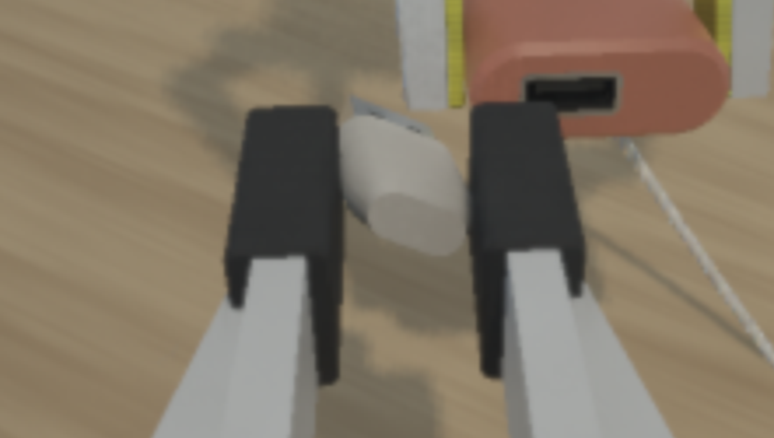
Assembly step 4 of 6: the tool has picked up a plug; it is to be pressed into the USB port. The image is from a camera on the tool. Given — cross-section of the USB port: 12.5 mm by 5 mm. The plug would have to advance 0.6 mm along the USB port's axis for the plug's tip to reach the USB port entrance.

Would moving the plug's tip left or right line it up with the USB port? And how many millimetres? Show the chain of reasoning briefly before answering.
Tip at [384, 125], USB port at [570, 94]
Gap along the axis ≈ 0.6 mm
Pushed straight in, it lands at [384, 123]
Its miss has a component of 188.0 px left
Scale that way ≈ 7.38 px/mm
Offset = 188.0 / 7.38 = 25.5 mm
Answer: Right, 25.5 mm
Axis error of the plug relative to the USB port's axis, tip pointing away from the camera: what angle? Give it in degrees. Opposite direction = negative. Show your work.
Tip at [384, 125]
30 mm back along its center line: [411, 207]
If it were straight, that would be at [395, 248]
The difference has a component of 33.5 px closer to the camera
At about 7.57 px/mm, that's 33.5 / 7.57 = 4.4 mm
Its tail end leans asin(4.4 / 30) = 8° that way, so its tip points farther from the camera
Answer: 8
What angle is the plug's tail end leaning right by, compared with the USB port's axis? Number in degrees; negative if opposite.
6
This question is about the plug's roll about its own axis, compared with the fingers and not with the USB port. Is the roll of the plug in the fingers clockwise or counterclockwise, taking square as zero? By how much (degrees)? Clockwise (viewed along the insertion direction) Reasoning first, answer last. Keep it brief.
Across its tip, its midline runs from [342, 108] to [424, 140]
Square in the fingers, that would run from [339, 127] to [428, 122]
So it's rolled about 25° clockwise
Answer: Clockwise, 25°
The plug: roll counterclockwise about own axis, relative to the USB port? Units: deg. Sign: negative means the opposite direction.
-26
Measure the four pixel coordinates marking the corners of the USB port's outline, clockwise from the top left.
[525, 79], [617, 76], [614, 109], [524, 113]
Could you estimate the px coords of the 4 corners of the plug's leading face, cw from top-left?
[349, 93], [431, 126], [418, 155], [336, 123]
